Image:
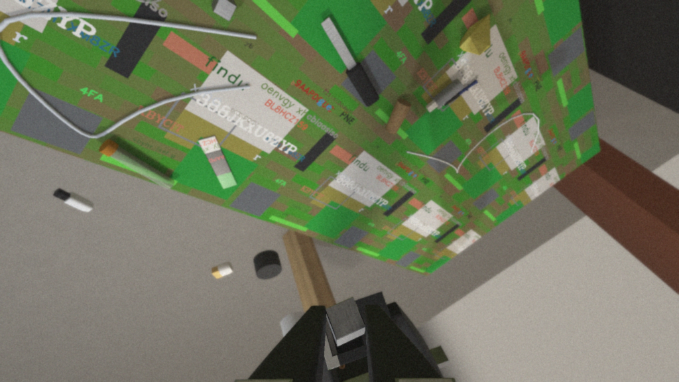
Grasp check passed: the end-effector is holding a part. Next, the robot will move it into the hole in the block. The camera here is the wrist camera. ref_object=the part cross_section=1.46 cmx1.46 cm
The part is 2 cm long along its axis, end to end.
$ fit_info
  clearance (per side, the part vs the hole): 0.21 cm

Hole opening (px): (343, 333)
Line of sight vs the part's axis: 10°
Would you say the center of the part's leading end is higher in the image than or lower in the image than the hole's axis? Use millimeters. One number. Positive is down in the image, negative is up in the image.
-4
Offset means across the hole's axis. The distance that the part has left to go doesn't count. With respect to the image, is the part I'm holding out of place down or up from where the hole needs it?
up
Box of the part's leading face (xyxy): [326, 306, 364, 346]
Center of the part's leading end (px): (345, 326)
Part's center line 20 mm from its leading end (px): (345, 317)
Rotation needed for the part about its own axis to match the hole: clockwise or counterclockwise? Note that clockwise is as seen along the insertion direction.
Clockwise
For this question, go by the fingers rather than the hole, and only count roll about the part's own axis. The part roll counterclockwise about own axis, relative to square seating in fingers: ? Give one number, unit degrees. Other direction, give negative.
23
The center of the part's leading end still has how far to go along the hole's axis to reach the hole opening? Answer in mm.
Hard to tell when looking along the axis: about 0 to 21 mm. A look from the side would help.
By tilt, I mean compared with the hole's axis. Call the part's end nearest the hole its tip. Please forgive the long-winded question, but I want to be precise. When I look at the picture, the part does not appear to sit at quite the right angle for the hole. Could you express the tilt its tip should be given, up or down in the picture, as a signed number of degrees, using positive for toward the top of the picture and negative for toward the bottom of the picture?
+12°
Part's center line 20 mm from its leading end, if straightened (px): (345, 327)
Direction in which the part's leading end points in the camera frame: [0.01, 0.55, 0.83]
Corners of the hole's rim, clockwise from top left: (322, 321), (353, 310), (364, 345), (332, 356)
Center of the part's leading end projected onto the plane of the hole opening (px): (344, 324)
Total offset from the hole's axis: 4 mm
